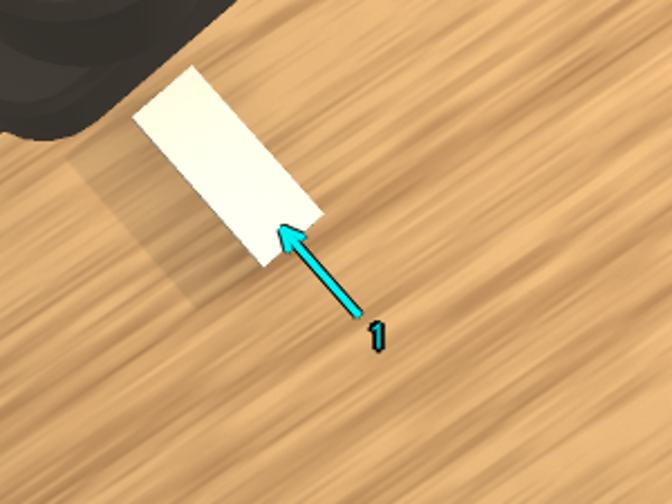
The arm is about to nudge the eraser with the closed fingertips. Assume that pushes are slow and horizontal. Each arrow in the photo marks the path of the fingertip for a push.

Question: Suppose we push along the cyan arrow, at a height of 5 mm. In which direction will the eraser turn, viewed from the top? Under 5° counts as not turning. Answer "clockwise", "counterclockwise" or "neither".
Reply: neither
